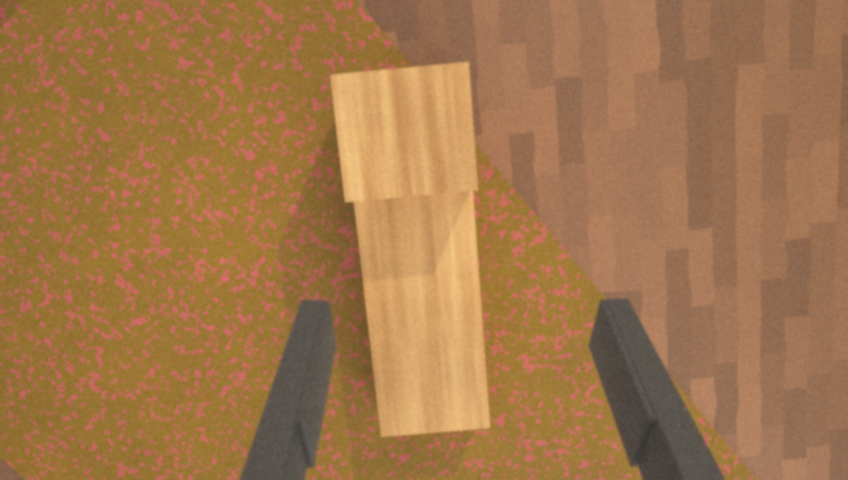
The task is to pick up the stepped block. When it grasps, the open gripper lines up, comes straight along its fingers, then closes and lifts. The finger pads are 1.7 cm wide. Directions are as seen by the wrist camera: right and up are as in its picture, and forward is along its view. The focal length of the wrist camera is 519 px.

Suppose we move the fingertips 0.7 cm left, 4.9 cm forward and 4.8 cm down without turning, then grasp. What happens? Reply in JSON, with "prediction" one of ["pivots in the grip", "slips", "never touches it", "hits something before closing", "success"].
{"prediction": "never touches it"}
